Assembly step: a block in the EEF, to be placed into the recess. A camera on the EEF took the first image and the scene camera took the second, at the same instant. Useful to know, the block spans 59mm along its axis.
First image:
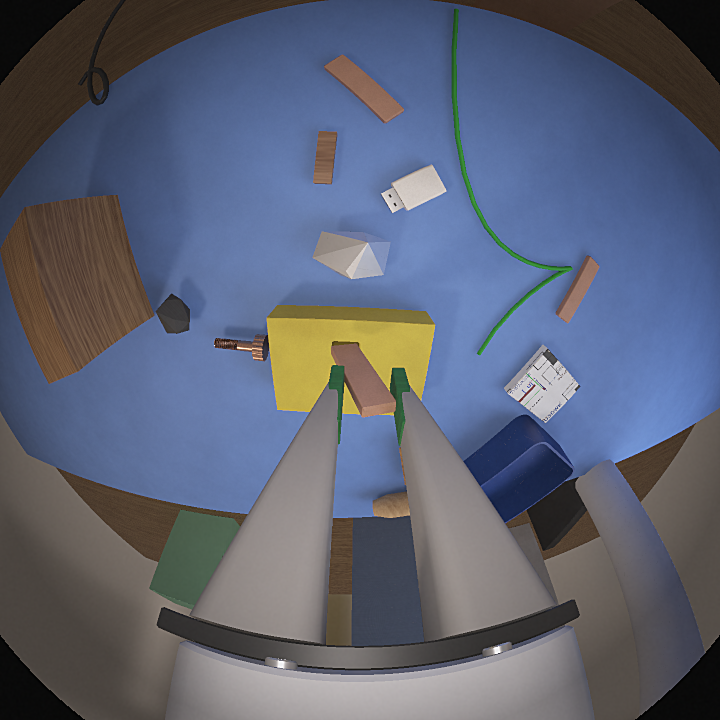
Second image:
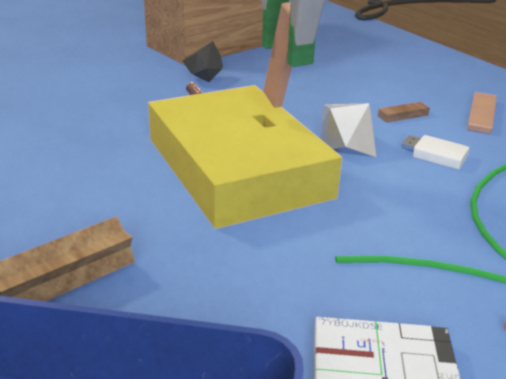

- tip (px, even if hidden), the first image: [343, 348]
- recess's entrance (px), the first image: [345, 347]
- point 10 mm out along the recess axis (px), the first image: [344, 354]
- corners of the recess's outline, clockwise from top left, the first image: [331, 341], [359, 342], [359, 353], [331, 351]
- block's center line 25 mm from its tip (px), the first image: [356, 369]
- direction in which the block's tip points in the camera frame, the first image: [-0.31, -0.47, 0.83]
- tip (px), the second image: [272, 99]
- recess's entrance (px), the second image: [264, 120]
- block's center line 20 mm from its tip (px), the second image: [278, 71]
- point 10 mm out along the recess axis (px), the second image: [264, 104]
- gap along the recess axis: 12 mm
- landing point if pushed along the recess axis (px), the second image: [271, 118]
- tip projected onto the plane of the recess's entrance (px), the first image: [344, 339]
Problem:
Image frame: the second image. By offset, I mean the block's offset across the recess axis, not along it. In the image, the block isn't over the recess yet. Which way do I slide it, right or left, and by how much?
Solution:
Left, 4 mm
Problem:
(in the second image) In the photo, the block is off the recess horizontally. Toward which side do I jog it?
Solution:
The left side
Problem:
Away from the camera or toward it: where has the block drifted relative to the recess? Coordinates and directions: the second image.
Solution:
Away from it
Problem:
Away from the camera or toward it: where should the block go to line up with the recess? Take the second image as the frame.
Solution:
Toward it
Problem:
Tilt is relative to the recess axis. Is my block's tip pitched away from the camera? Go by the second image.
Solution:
Yes.
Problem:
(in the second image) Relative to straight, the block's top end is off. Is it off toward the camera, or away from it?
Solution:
toward
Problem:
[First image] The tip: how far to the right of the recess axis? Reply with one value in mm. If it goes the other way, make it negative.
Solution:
-1
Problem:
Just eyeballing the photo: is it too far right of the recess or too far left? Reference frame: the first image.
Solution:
It's too far left.
